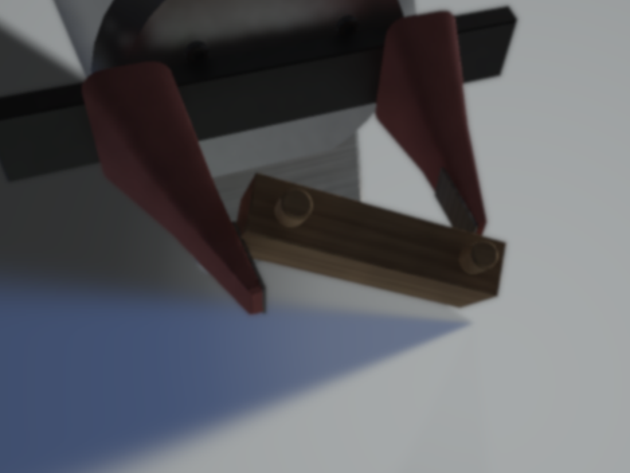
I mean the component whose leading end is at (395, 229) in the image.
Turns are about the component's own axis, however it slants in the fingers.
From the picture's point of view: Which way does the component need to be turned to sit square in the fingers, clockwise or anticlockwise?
anticlockwise
